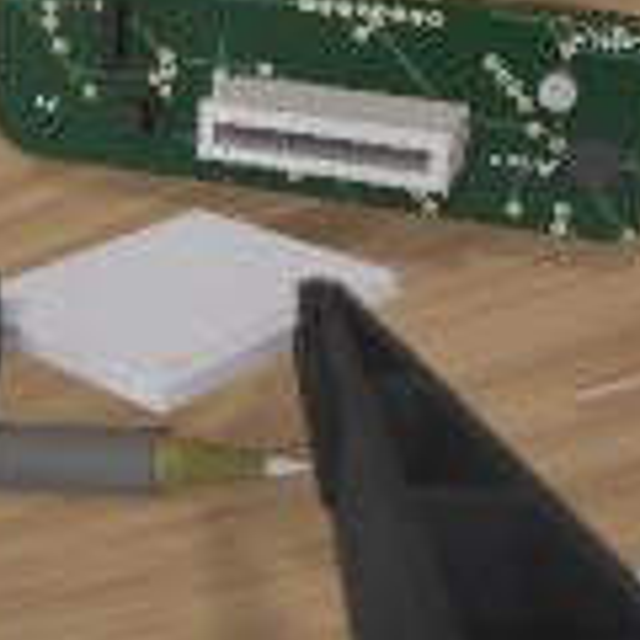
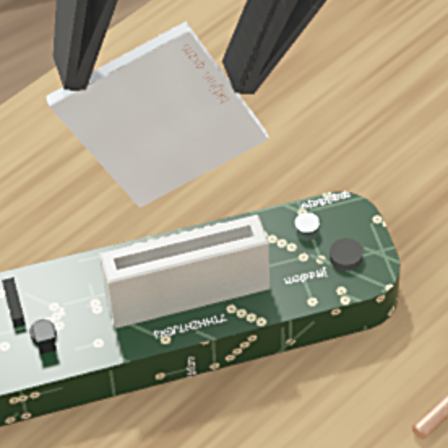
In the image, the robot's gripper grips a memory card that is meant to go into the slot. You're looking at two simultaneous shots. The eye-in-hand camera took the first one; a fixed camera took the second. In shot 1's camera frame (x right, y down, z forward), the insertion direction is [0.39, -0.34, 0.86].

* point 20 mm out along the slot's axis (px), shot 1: (269, 203)
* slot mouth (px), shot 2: (184, 247)
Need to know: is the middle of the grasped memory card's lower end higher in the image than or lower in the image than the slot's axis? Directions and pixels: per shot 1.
lower
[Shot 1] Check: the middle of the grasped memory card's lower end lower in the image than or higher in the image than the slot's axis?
lower
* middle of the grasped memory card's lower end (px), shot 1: (294, 249)
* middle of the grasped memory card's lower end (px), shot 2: (202, 169)
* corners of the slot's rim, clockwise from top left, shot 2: (112, 258), (250, 224), (254, 236), (116, 270)
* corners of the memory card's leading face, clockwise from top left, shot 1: (199, 208), (398, 272), (397, 293), (199, 228)
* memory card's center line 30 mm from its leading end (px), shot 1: (67, 346)
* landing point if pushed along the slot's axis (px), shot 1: (349, 178)
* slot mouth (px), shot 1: (320, 147)
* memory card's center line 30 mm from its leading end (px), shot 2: (122, 70)
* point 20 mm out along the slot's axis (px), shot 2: (177, 173)
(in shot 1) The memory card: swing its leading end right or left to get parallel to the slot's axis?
left
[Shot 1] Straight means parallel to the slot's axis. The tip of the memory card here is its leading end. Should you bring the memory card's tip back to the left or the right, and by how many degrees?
The left, 22°
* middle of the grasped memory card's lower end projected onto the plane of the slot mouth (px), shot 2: (208, 255)
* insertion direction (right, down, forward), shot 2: [-0.03, 0.64, 0.76]
